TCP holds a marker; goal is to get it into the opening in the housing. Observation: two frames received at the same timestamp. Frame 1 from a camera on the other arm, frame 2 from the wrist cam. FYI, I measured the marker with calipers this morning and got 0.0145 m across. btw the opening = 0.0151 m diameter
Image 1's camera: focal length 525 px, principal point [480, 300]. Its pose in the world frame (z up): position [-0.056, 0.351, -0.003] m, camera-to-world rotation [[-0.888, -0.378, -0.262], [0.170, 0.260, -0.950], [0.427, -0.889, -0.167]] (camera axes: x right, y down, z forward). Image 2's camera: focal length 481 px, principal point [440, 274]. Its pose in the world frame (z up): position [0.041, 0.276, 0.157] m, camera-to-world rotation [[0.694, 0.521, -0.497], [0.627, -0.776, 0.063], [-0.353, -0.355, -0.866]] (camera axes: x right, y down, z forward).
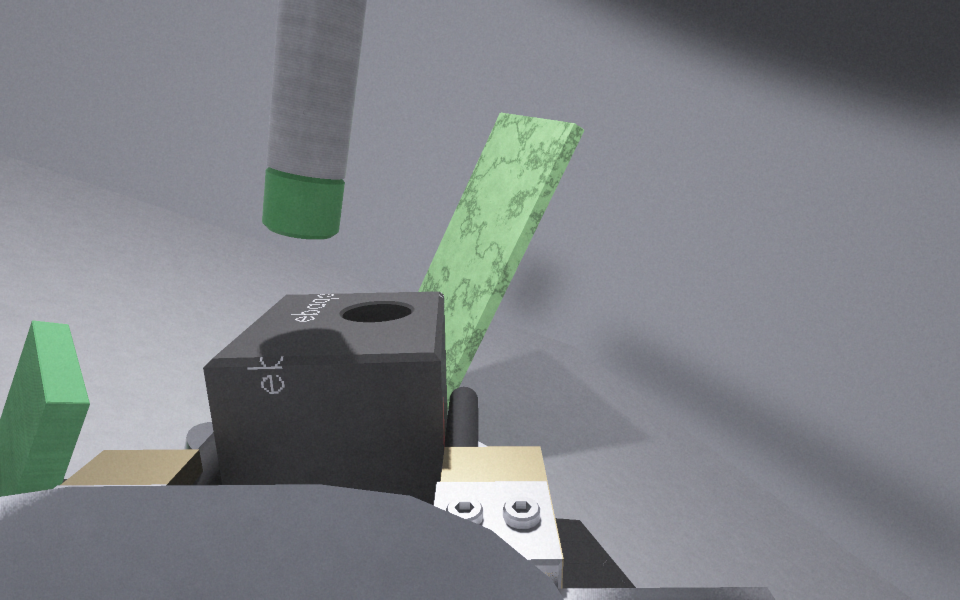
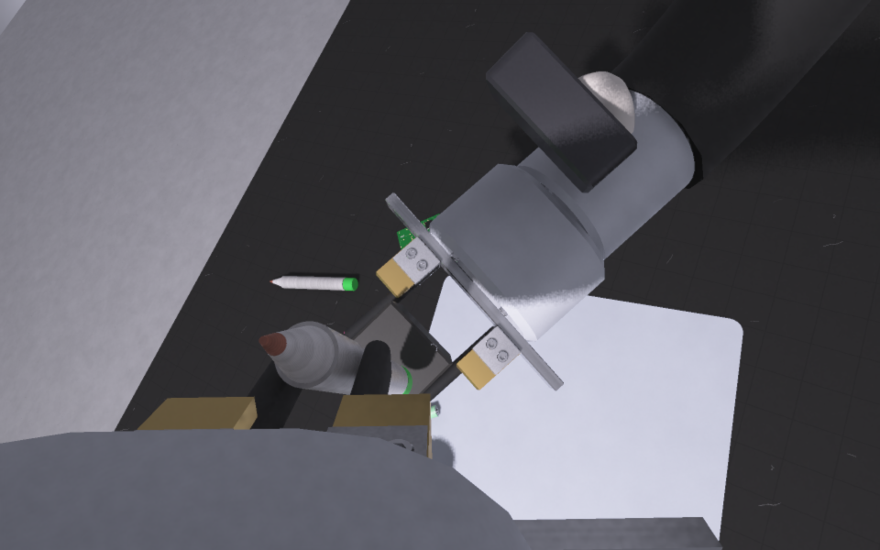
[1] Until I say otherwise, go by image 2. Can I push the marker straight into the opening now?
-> Not yet. Swing the marker's rear end 6° right and 11° down in the image, pivoting on its leading end. Shift the marker 13.3 mm left and 5.3 mm up in the image. Then slide it straight in.
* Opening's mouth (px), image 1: [377, 310]
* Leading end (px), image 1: [300, 230]
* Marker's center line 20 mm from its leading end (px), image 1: [311, 126]
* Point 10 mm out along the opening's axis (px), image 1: [374, 266]
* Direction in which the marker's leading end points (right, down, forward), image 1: [-0.20, 0.93, 0.31]
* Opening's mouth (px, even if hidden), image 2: [370, 365]
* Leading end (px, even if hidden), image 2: [395, 382]
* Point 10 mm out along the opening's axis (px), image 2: [366, 367]
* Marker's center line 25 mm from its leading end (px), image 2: [381, 378]
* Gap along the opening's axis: 18.7 mm
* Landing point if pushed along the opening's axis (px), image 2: [399, 377]
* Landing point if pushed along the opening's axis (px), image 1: [310, 320]
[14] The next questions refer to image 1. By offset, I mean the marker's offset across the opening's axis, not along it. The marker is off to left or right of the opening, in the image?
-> Left
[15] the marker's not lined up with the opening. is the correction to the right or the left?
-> to the right
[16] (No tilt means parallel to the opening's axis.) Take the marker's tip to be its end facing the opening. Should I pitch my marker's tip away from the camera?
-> No.
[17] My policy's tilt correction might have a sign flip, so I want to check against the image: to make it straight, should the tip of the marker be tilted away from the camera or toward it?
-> The tip should be tilted toward the camera.
